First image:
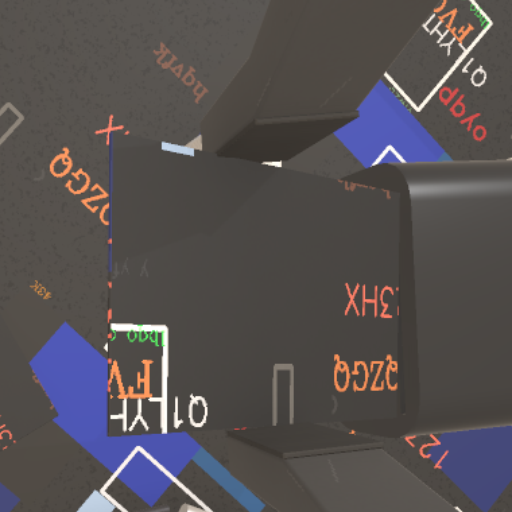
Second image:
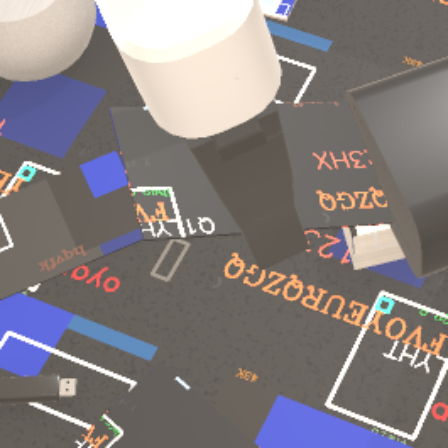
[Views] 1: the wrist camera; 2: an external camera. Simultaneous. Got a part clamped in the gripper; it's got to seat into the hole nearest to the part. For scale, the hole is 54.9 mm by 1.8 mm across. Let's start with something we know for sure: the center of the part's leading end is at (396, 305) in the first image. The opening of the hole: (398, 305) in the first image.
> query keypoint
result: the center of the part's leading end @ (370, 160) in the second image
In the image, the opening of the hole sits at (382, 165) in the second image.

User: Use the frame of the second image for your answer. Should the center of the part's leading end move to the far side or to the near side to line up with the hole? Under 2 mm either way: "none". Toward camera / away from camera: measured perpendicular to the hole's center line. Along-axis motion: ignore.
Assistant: Far side
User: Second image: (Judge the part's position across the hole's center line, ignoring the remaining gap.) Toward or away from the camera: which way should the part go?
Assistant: Away from the camera
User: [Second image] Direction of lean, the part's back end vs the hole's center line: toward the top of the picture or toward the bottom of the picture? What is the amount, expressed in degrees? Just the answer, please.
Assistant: 15° up
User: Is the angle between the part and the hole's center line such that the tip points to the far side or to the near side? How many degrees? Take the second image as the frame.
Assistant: 15° to the far side
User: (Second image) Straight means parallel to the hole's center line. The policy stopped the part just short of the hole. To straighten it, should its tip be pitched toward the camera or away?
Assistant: Its tip should be pitched toward the camera.
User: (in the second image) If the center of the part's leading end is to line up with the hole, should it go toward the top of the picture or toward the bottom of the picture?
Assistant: Down
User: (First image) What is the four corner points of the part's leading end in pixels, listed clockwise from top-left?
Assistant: (396, 199), (400, 198), (397, 412), (393, 411)
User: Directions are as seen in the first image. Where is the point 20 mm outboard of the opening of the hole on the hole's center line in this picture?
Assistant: (325, 310)
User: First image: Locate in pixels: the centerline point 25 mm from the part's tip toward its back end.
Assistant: (330, 301)
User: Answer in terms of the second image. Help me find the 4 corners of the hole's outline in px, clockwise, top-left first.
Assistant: (354, 106), (413, 224), (413, 227), (354, 110)
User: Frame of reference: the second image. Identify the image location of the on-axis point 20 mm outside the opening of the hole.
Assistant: (329, 184)
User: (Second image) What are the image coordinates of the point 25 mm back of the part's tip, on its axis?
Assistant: (303, 164)
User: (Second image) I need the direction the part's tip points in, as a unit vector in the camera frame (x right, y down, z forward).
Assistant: [0.91, -0.07, 0.42]
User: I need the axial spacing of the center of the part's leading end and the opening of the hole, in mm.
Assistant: 4.7
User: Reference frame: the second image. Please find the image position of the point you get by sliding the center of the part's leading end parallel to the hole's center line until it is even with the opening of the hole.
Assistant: (382, 156)
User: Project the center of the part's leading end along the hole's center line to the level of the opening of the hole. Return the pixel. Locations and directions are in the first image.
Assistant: (413, 304)
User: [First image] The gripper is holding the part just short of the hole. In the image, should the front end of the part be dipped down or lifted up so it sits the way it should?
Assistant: up
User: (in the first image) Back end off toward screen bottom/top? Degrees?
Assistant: Toward screen top, 5°
